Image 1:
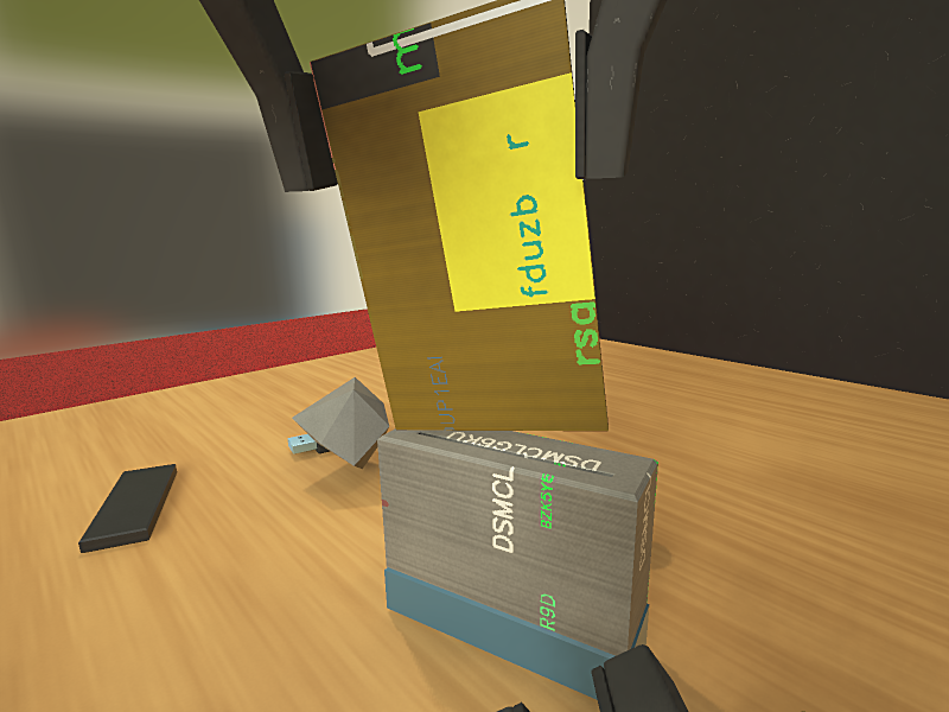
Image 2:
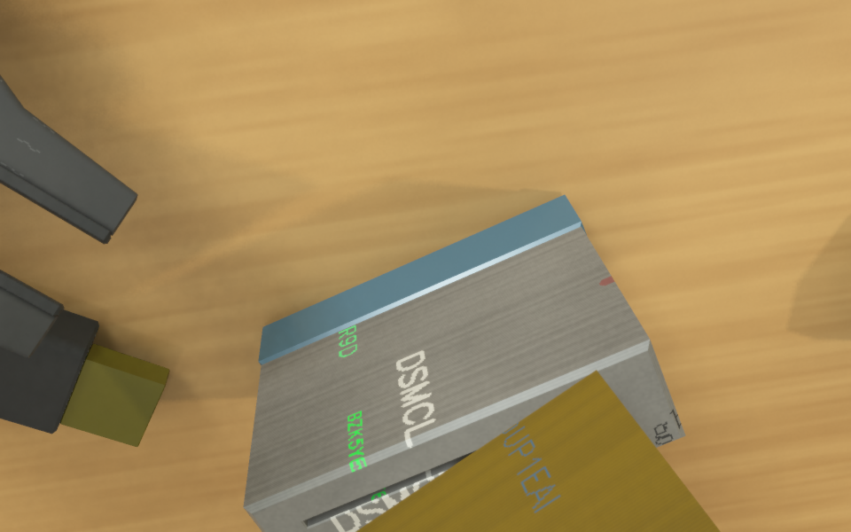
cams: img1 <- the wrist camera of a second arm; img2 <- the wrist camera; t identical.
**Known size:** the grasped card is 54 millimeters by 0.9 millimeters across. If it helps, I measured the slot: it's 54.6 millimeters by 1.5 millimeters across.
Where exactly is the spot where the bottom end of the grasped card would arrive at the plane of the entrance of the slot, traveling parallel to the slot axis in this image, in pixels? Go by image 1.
[494, 461]

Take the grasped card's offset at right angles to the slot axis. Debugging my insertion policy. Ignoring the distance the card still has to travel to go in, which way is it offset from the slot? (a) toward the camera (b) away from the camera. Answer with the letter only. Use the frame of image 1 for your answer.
a

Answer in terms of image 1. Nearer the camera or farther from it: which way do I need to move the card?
Farther from it.

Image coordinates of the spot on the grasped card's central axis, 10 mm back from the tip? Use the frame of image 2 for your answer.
[460, 512]

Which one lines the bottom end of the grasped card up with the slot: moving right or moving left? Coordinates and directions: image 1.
Right

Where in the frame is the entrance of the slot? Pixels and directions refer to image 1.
[506, 451]

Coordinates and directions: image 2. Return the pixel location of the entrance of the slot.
[456, 463]

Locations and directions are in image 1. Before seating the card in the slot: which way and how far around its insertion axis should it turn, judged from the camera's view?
clockwise 9.1°

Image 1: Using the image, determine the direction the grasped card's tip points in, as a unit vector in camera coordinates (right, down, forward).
[0.16, 0.94, 0.29]

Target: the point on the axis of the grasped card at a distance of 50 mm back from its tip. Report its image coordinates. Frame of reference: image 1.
[457, 216]

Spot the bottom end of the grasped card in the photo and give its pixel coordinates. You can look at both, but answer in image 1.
[494, 430]

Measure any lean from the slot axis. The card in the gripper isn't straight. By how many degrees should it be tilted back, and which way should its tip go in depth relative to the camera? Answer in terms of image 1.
2.6°, tip toward the camera

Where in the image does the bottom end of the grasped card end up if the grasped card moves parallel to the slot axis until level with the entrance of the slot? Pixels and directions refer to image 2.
[441, 436]

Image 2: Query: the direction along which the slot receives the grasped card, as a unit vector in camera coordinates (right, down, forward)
[-0.10, -0.47, 0.88]

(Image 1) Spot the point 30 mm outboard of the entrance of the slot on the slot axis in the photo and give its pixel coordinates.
[505, 336]

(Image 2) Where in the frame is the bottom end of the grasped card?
[447, 472]

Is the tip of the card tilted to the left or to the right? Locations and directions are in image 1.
The tip is tilted to the right.

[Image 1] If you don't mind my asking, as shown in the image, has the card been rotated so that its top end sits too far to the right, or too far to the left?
Its top end sits 8.5° too far to the left.
